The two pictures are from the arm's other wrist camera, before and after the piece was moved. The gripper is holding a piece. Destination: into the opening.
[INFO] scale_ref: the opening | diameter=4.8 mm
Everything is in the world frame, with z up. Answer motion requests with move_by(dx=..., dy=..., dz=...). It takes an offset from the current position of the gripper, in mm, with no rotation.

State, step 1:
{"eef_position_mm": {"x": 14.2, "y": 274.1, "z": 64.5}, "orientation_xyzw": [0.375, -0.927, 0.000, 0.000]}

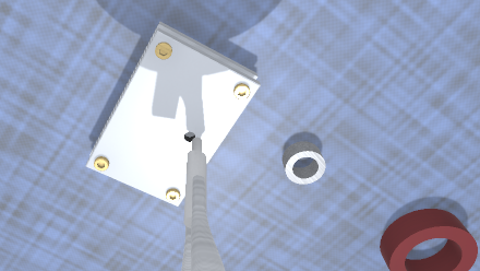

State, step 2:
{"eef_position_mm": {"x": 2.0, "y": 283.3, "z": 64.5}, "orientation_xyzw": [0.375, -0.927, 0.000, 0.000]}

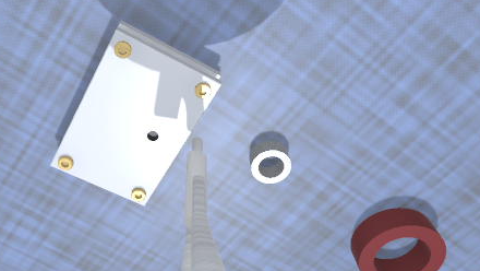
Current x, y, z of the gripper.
{"x": 2.0, "y": 283.3, "z": 64.5}
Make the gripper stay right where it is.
move_by(dx=0.0, dy=0.0, dz=0.0)
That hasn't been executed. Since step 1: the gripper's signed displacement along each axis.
{"x": -12.2, "y": 9.2, "z": 0.0}
